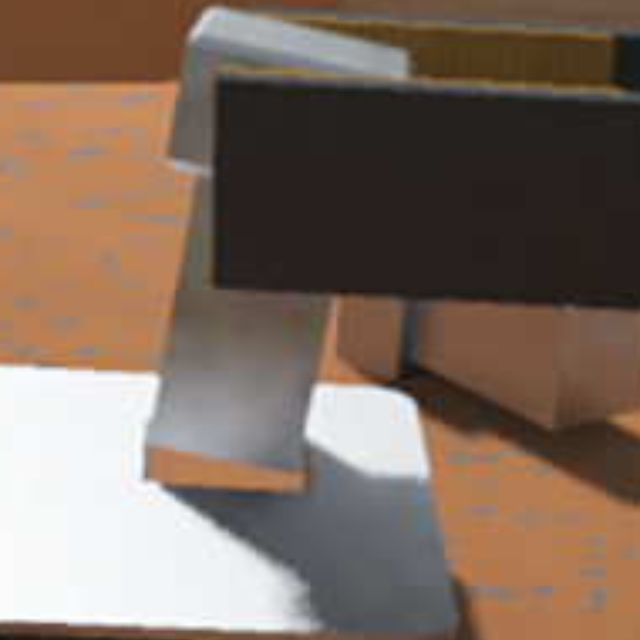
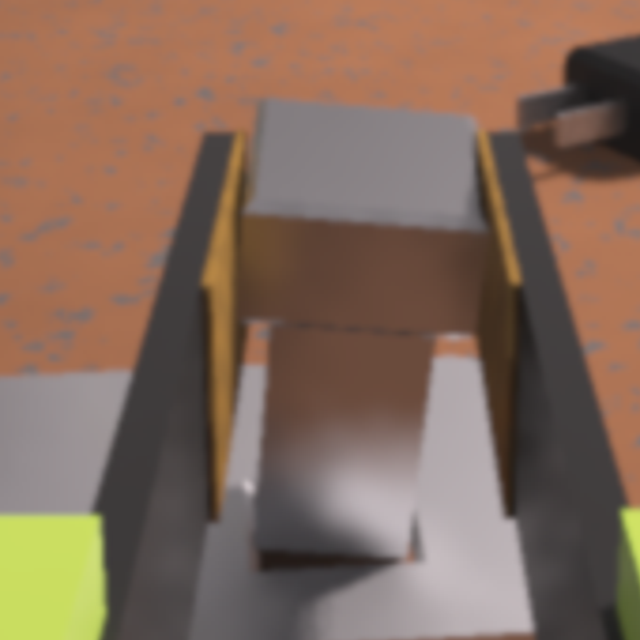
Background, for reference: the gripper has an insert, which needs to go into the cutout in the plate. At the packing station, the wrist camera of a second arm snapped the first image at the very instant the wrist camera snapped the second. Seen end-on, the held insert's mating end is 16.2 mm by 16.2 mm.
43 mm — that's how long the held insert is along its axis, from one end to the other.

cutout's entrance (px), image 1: [226, 454]
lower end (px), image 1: [226, 437]
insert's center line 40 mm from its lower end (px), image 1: [301, 70]
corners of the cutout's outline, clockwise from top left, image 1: [151, 422], [300, 430], [305, 487], [149, 479]
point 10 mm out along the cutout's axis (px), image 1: [231, 367]
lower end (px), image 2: [331, 502]
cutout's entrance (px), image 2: [331, 518]
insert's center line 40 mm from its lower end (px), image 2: [365, 180]
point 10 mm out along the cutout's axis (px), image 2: [331, 436]
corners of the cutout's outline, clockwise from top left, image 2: [253, 481], [398, 473], [416, 557], [258, 566]
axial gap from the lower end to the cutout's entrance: 1.9 mm
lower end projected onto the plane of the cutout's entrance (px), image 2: [331, 517]
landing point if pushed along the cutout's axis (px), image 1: [226, 454]
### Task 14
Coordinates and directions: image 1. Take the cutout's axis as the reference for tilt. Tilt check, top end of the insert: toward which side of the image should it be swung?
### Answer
Left
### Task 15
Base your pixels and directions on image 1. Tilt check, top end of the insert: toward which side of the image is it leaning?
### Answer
Right
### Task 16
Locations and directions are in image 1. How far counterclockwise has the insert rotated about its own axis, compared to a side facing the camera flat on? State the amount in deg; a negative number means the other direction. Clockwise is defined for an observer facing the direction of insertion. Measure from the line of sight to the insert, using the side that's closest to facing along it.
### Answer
-0.9
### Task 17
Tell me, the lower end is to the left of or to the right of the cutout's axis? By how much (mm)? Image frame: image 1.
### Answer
left, 0.1 mm
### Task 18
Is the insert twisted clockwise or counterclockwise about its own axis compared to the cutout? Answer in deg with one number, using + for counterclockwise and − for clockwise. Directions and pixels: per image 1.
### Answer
-5.3
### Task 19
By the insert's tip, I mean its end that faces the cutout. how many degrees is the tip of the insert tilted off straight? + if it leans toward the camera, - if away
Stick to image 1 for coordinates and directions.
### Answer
+4.6°
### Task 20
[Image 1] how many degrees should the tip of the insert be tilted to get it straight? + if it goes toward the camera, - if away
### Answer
-4.6°
